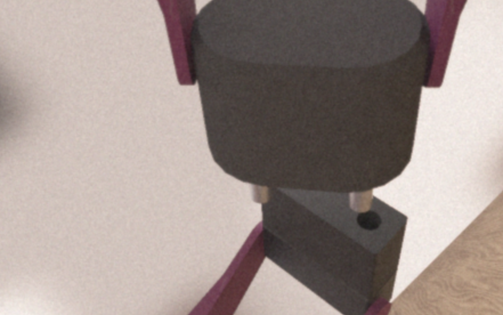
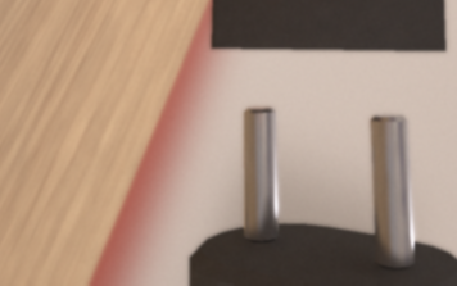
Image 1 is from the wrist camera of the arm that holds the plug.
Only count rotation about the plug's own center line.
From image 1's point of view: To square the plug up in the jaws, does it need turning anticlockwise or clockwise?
Anticlockwise
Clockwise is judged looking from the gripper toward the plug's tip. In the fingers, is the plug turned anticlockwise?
No
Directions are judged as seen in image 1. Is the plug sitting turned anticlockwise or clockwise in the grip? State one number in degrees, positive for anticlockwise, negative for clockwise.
-5
